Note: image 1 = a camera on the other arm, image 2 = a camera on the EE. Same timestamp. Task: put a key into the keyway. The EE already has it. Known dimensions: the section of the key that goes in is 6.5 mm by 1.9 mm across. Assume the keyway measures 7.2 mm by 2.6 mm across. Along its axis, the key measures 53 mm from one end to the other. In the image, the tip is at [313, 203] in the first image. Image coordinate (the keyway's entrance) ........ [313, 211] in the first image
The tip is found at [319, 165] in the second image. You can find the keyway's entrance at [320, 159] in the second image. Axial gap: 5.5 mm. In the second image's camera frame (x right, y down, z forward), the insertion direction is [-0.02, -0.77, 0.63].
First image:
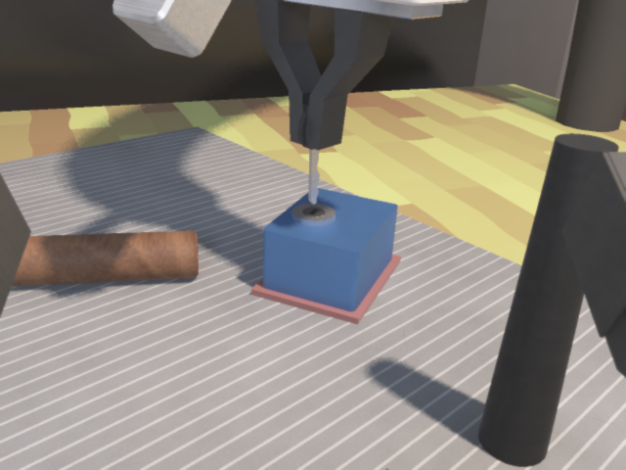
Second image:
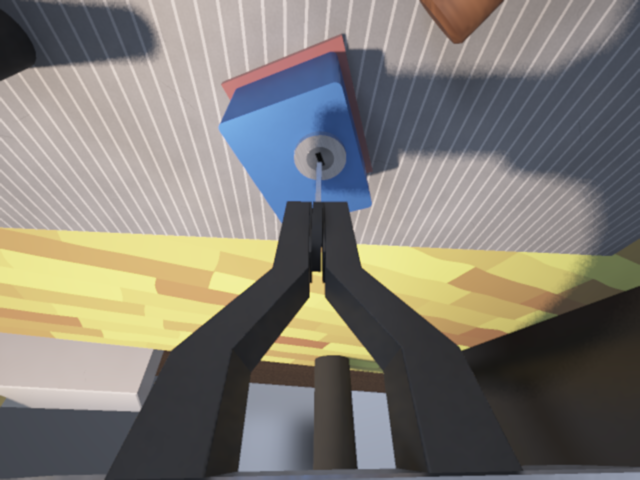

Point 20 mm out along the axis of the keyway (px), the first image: [315, 176]
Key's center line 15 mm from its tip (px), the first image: [314, 177]
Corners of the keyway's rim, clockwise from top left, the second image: [314, 153], [320, 151], [325, 165], [320, 166]
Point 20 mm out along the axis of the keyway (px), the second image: [320, 188]
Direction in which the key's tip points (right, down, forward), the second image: [0.01, -0.74, 0.68]
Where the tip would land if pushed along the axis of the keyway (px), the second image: [319, 157]
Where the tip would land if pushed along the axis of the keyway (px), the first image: [313, 212]

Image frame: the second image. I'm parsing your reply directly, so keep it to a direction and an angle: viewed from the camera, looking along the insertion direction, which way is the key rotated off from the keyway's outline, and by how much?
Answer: clockwise 19°

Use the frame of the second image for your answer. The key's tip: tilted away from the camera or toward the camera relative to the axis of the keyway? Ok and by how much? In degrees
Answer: 3 degrees away

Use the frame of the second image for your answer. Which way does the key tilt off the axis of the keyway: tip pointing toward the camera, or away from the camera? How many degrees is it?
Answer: 3 degrees away

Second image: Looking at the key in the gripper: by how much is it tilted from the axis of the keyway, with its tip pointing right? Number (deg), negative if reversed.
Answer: +1

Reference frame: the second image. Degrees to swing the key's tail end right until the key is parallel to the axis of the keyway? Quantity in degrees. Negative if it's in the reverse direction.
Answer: +1

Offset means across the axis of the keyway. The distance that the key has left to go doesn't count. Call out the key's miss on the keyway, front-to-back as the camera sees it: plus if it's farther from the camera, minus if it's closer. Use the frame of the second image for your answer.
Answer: -1 mm

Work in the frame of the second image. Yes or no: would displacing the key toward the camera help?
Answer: No
